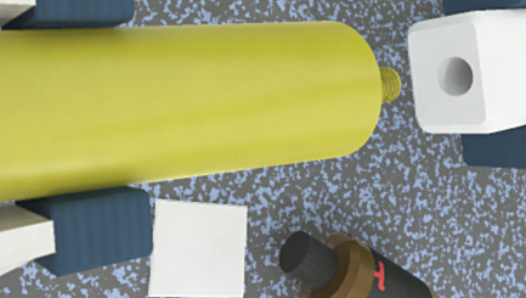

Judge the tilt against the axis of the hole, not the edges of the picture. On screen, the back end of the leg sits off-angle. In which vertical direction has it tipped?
Up
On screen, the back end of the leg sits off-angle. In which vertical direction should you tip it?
Down
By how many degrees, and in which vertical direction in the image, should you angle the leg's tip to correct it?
2° up
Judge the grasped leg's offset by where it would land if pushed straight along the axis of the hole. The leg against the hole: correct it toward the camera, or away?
toward the camera
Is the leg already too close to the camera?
No
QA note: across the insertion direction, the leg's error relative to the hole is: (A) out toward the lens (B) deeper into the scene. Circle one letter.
B
